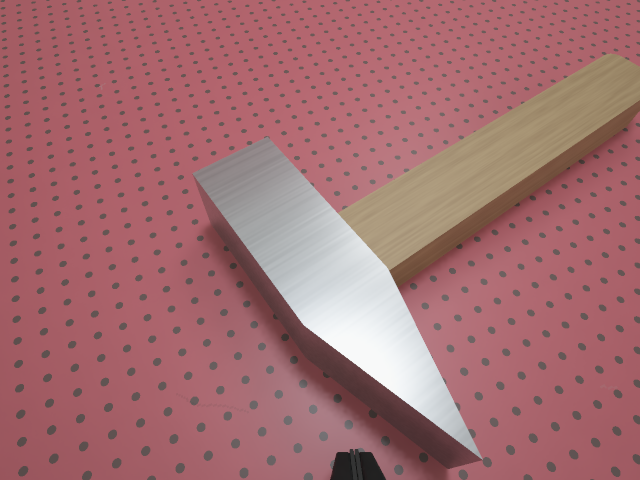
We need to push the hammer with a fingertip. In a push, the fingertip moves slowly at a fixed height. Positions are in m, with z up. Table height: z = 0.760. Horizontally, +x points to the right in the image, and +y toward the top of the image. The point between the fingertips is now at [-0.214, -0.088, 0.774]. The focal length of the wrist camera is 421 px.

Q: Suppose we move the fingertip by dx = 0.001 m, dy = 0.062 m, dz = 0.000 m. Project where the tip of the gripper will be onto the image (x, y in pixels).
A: [347, 254]

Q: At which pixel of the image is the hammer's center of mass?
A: [329, 260]

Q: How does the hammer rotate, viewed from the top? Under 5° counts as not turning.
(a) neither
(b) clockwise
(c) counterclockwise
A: c

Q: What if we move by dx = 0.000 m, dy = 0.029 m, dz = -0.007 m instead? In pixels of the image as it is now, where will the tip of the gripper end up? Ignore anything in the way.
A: [347, 359]

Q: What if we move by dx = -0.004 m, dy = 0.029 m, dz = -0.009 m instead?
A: [333, 363]

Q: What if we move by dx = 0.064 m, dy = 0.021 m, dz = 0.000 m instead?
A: [578, 382]
